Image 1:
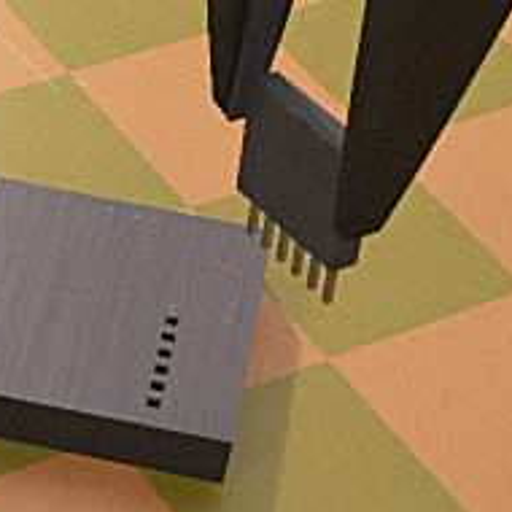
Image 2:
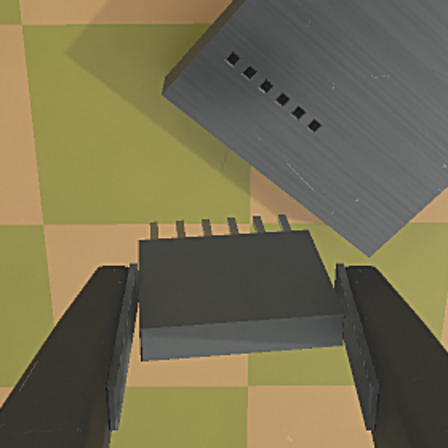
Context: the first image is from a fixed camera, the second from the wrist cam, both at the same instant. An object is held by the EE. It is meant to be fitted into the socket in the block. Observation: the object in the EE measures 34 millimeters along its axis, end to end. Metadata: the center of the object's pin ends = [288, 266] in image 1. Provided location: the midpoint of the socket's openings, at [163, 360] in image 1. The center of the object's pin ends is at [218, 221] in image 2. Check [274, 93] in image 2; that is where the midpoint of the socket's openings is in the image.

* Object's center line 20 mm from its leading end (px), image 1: [302, 178]
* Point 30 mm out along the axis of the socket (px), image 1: [186, 248]
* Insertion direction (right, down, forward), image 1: [-0.07, 0.62, 0.78]
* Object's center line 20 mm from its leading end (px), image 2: [231, 283]
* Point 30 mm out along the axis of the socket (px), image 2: [287, 150]
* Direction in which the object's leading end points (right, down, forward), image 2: [-0.11, -0.35, 0.93]
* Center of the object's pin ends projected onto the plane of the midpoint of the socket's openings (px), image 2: [217, 154]
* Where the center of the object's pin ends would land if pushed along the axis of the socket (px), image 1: [259, 379]

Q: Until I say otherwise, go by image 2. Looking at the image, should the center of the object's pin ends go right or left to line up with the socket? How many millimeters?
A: Right, 15 mm

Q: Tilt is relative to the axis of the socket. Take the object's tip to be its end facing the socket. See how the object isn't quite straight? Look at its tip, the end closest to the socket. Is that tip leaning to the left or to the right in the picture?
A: Left

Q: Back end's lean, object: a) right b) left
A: a

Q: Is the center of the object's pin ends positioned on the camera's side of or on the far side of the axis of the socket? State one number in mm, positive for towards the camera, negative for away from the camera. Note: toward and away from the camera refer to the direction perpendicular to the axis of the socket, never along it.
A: -14

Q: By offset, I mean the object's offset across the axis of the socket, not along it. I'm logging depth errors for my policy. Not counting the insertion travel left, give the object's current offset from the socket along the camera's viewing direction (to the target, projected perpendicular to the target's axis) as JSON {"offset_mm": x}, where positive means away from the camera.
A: {"offset_mm": 14}

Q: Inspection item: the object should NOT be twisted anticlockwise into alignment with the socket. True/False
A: True

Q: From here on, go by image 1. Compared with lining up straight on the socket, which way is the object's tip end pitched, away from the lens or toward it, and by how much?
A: Toward the lens, 5°

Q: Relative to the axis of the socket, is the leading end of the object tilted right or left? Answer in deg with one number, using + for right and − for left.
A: 4

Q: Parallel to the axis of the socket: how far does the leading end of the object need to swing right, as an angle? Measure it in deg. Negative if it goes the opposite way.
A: -4
